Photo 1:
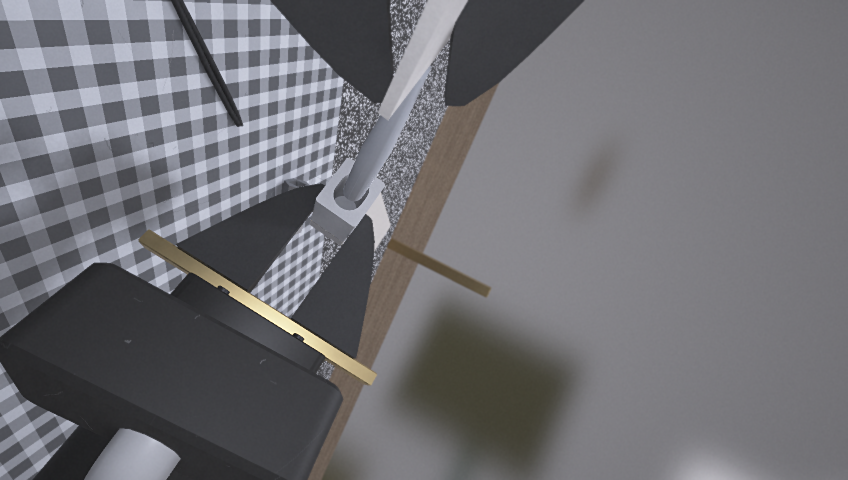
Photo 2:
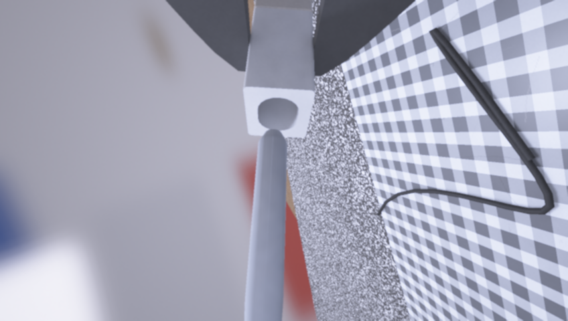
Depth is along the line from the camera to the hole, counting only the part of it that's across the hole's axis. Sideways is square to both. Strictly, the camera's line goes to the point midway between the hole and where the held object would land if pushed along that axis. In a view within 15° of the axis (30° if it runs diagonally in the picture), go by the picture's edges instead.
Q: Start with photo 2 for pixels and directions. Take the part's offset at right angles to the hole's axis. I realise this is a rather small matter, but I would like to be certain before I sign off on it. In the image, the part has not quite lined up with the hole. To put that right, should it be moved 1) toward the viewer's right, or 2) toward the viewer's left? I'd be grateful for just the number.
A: 1
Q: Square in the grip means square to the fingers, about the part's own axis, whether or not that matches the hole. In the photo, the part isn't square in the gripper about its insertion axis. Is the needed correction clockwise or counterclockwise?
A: Counterclockwise
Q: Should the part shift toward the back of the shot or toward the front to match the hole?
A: Toward the back
